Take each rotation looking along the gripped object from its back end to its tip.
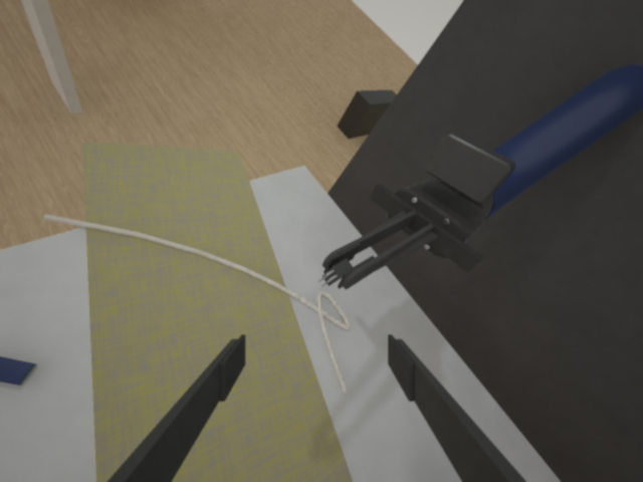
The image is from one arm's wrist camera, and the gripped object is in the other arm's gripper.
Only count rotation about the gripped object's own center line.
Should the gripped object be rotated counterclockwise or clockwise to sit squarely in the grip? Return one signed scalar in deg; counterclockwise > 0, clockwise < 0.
-16

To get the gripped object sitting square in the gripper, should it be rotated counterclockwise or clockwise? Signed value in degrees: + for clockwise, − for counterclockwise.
16

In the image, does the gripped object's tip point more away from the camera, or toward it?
toward
